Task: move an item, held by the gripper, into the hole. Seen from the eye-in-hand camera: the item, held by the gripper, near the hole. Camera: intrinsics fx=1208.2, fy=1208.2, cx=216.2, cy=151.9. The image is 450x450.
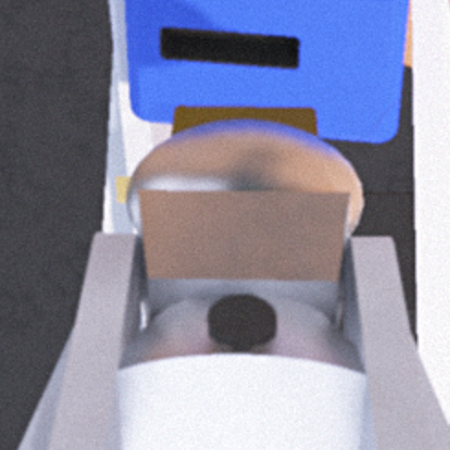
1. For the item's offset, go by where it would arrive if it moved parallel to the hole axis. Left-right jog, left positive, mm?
5 mm
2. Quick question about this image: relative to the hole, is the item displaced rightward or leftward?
It's displaced rightward.
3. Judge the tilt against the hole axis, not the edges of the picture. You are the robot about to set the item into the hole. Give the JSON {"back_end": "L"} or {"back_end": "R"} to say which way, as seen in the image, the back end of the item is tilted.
{"back_end": "R"}
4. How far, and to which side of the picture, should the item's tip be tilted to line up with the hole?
7.6° to the right
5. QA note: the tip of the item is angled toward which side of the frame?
Left
